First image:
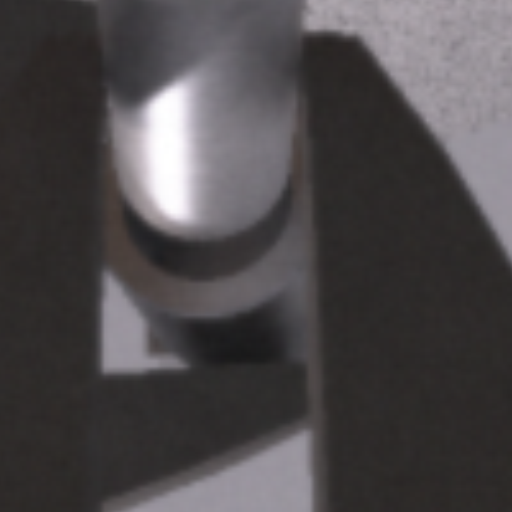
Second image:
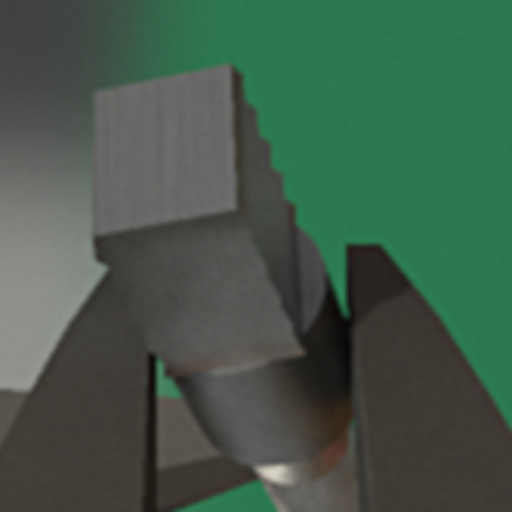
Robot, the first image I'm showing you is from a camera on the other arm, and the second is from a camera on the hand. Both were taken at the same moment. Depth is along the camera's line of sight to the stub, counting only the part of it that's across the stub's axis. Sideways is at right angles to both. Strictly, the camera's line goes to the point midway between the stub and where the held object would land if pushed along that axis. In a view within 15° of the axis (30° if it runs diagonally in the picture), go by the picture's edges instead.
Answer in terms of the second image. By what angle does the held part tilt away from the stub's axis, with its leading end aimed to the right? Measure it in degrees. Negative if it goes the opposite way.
0

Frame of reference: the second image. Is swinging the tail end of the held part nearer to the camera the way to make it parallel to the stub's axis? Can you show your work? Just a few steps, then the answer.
Leading end at (279, 389)
30 mm back along its center line: (191, 207)
If it were straight, that would be at (219, 260)
The difference has a component of 62.9 px further from the camera
At about 11.06 px/mm, that's 62.9 / 11.06 = 5.7 mm
Its tail end leans asin(5.7 / 30) = 11° that way, so its leading end points nearer to the camera
Answer: yes
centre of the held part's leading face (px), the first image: (206, 197)
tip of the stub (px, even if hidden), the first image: (202, 162)
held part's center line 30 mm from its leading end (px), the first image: (276, 315)
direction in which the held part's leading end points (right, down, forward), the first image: [-0.19, -0.34, -0.92]
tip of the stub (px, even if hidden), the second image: (293, 425)
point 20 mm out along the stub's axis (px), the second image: (259, 353)
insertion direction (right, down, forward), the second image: [0.19, 0.40, 0.90]
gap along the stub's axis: 9.9 mm
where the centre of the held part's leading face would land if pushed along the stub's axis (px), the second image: (295, 422)
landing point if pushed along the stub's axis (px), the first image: (206, 159)
